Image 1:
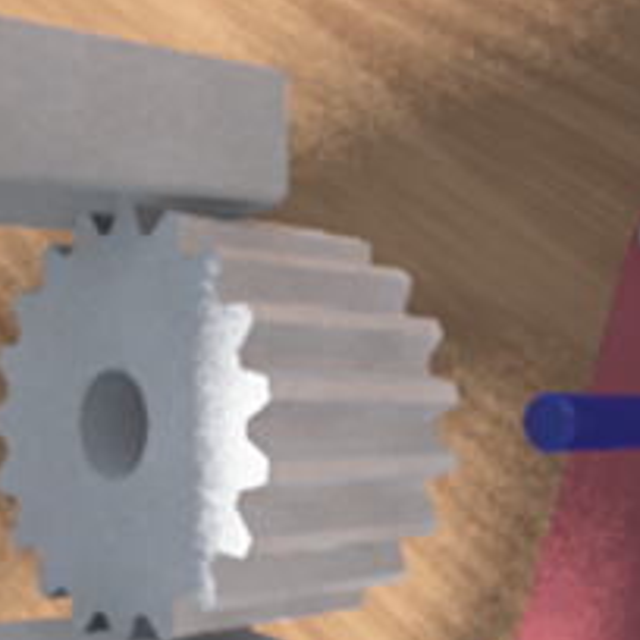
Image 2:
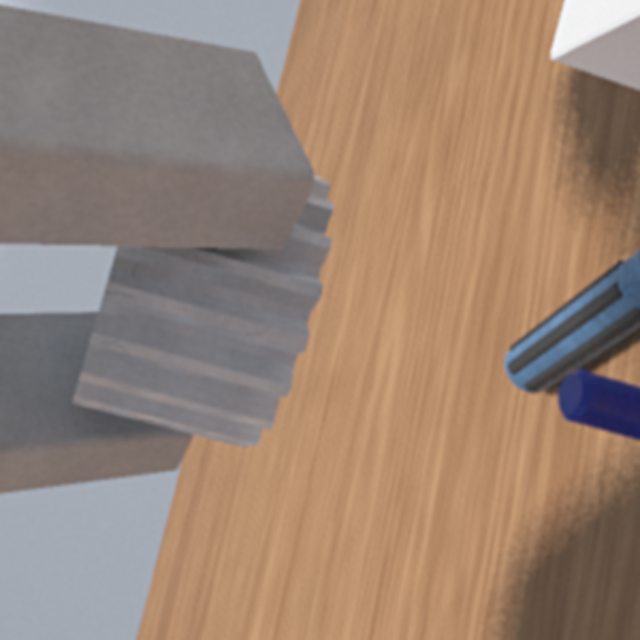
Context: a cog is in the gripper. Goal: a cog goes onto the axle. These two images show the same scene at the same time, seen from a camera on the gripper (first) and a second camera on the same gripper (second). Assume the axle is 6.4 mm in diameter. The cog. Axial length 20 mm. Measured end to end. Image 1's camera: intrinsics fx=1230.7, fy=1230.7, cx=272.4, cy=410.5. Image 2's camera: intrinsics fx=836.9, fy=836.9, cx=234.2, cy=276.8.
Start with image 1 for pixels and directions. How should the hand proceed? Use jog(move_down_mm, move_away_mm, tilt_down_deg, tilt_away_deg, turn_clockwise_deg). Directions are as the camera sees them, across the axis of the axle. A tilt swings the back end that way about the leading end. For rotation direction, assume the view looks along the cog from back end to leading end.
jog(0.1, 0.2, 0, 0, 0)
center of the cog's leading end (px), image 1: (303, 423)
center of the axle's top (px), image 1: (544, 422)
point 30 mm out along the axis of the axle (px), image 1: (353, 424)
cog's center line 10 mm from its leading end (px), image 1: (213, 423)
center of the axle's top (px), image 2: (569, 393)
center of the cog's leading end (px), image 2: (281, 311)
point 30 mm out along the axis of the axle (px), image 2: (334, 327)
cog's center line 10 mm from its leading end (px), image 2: (197, 287)
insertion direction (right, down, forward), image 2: [0.95, 0.27, 0.14]
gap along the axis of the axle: 36 mm
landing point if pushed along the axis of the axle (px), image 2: (569, 393)
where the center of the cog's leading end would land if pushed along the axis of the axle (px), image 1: (545, 421)
